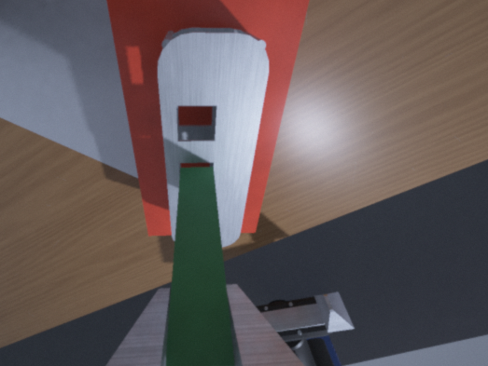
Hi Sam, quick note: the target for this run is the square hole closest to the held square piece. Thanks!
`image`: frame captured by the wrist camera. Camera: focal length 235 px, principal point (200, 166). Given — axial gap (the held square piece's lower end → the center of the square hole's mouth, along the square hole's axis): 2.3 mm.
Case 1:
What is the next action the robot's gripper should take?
Shift the held square piece 0.5 mm left and 1.1 mm towards the camera. Then guide it straight in.
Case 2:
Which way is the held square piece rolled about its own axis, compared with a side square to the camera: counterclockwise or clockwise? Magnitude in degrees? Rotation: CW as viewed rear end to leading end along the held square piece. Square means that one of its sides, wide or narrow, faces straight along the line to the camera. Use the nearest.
0.6° counterclockwise
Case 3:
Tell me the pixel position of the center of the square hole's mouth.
(196, 176)
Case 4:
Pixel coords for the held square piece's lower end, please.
(197, 179)
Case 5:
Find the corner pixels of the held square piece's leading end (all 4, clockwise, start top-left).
(180, 167), (213, 166), (212, 191), (182, 191)
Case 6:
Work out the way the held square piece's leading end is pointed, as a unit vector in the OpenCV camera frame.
[-0.02, -0.60, 0.80]
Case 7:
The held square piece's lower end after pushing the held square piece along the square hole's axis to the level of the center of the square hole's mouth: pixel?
(197, 177)
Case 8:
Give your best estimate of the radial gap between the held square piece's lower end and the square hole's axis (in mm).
1.2
